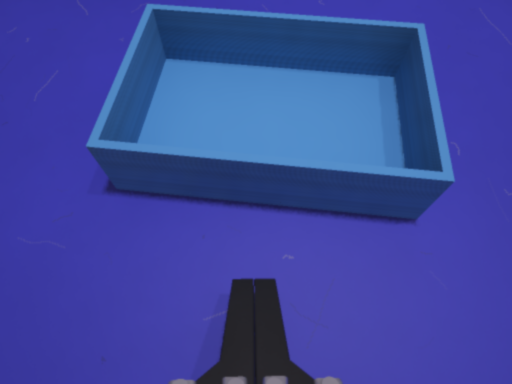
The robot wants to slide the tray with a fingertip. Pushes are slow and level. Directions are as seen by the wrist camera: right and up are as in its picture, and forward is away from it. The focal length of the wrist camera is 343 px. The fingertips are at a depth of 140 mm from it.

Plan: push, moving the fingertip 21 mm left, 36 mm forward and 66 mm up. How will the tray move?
It slides, and turns clockwise by about 15° (seen from above).

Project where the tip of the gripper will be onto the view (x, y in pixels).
(212, 144)
